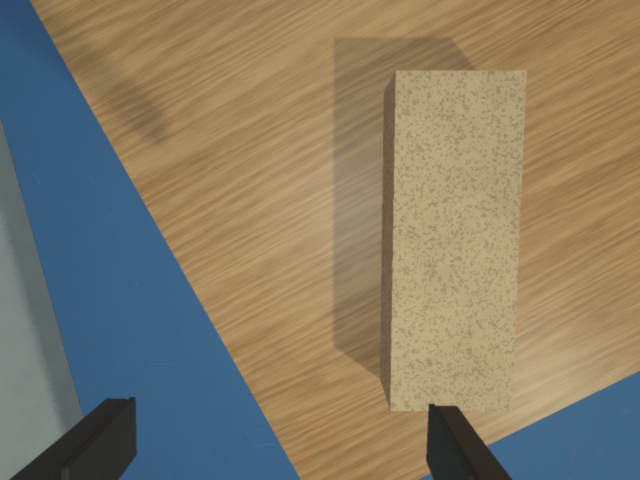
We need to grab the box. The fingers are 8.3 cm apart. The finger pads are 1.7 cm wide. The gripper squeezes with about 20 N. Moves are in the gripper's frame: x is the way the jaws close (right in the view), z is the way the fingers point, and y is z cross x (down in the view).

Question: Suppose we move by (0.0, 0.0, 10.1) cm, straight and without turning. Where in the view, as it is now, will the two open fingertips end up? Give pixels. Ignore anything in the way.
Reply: (220, 323) and (379, 326)

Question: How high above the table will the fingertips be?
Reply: 5.9 cm

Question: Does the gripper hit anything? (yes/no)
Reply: no

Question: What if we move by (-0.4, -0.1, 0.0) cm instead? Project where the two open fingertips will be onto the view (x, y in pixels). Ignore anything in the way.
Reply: (123, 421) and (413, 427)

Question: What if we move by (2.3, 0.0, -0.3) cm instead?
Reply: (215, 433) and (513, 439)

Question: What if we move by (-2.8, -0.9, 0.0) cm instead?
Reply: (36, 394) and (328, 400)
